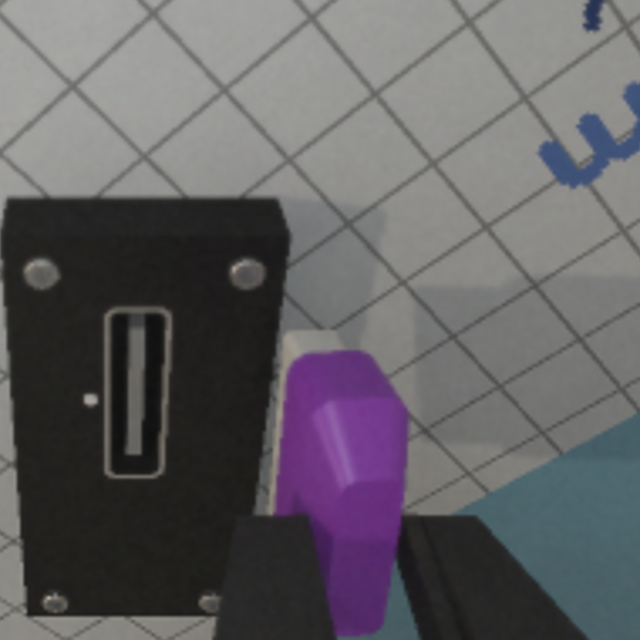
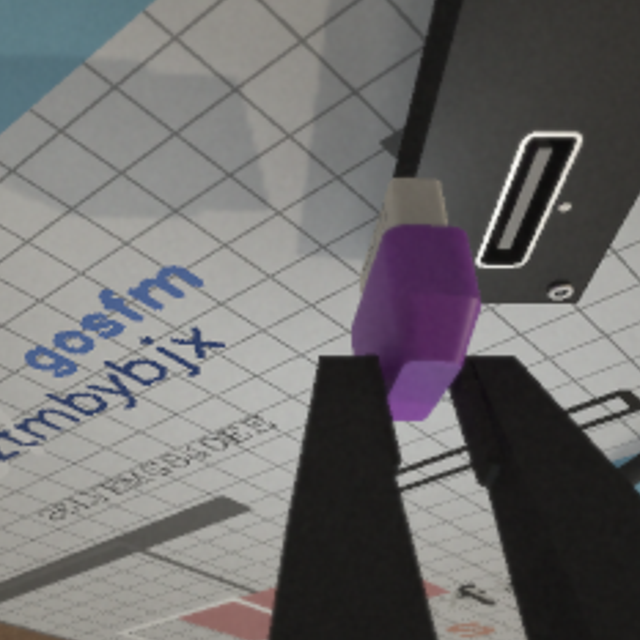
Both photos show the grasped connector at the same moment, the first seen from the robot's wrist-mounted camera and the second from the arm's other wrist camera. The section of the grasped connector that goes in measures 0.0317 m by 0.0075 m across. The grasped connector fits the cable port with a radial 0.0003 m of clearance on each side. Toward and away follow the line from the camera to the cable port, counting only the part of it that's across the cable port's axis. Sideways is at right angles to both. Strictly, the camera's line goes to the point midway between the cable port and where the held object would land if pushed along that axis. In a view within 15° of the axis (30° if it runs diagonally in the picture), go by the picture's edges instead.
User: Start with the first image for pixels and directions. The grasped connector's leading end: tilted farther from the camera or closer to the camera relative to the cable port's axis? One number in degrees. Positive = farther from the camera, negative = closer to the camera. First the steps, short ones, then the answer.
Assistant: If it were straight, the grasped connector would be seen about 45° from end-on
It's seen about 38° from end-on
Its tail end leans 45 - 38 = 7° closer to the camera, so its leading end points farther from the camera
So: +7

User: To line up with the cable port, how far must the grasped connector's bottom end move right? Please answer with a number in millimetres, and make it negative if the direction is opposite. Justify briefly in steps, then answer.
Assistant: Leading end at (300, 426), cable port at (135, 398)
Gap along the axis ≈ 6.1 mm
Pushed straight in, it lands at (292, 397)
Its miss has a component of 154.9 px right
Scale that way ≈ 6.71 px/mm
Offset = 154.9 / 6.71 = 23.1 mm
So: -23.1

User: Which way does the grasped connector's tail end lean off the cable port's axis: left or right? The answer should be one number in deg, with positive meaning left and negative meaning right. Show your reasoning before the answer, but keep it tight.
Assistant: Leading end at (300, 426)
20 mm back along its center line: (344, 522)
If it were straight, that would be at (331, 540)
The difference has a component of 14.3 px right
At about 8.24 px/mm, that's 14.3 / 8.24 = 1.7 mm
Its tail end leans asin(1.7 / 20) = 5° that way, so its leading end points left
So: -5
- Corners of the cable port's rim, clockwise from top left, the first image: (109, 311), (166, 311), (158, 474), (108, 474)
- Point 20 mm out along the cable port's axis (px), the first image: (141, 503)
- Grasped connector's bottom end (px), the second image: (395, 233)
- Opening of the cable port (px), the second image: (524, 205)
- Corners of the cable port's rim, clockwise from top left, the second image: (528, 135), (579, 135), (521, 264), (478, 264)
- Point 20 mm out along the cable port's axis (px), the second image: (569, 302)
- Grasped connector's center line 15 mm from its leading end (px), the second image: (406, 317)
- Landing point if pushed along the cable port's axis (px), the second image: (388, 206)
